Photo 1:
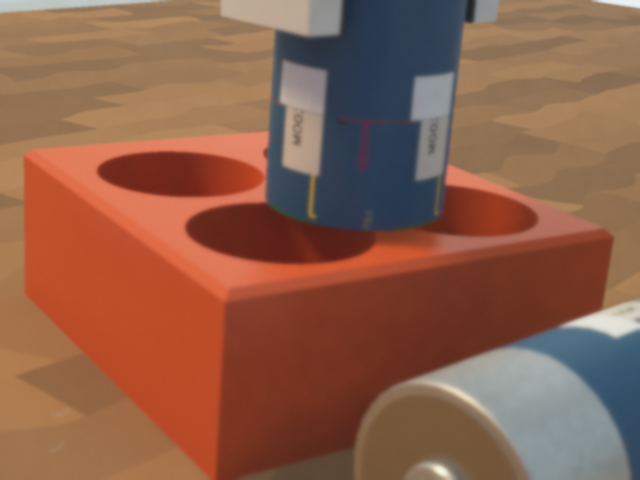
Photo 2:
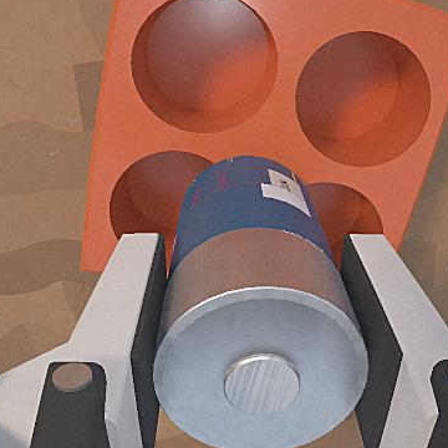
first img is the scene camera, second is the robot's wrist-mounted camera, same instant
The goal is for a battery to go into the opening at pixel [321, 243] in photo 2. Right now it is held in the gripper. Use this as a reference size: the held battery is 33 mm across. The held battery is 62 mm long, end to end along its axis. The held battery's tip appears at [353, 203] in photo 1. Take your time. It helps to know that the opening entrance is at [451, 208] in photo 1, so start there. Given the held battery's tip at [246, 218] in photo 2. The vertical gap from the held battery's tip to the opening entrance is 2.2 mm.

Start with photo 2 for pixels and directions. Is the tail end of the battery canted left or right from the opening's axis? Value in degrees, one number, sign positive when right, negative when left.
0

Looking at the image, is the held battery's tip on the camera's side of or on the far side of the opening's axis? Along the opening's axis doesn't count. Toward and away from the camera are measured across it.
Camera's side

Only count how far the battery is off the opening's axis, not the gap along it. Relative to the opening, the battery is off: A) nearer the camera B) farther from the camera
A
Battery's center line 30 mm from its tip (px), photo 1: [367, 41]
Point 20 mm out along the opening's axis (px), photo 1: [463, 106]
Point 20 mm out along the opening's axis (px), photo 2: [335, 281]
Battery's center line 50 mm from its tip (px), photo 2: [257, 339]
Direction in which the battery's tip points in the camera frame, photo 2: [0.00, -0.51, 0.86]
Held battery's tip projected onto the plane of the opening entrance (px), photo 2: [246, 215]
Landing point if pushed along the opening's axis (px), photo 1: [352, 214]

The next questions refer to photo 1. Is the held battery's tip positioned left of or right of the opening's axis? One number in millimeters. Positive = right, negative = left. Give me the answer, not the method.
-18.4

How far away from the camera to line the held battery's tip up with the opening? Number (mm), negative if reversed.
10.5
